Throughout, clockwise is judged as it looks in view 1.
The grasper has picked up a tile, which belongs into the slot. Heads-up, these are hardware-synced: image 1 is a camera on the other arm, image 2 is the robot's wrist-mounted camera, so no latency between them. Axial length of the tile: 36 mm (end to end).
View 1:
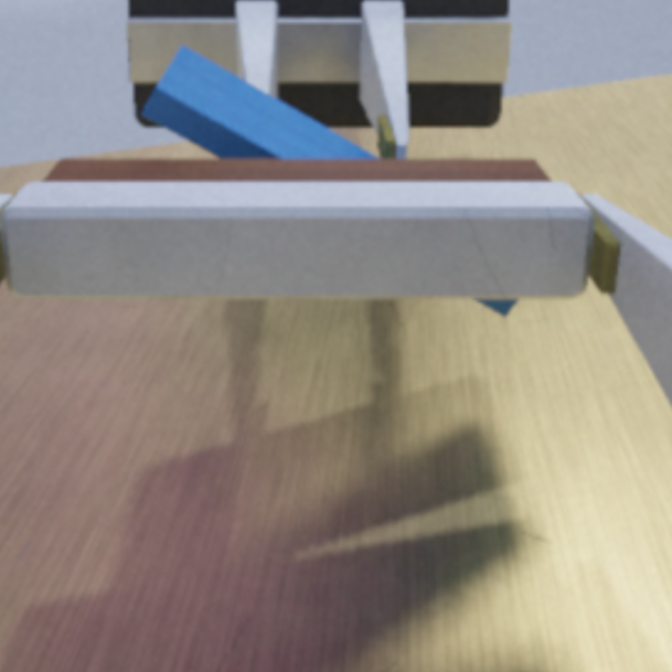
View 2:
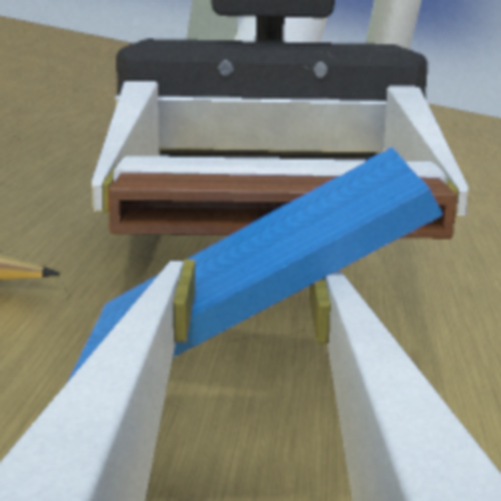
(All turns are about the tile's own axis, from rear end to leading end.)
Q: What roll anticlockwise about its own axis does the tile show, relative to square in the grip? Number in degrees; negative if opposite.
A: -31
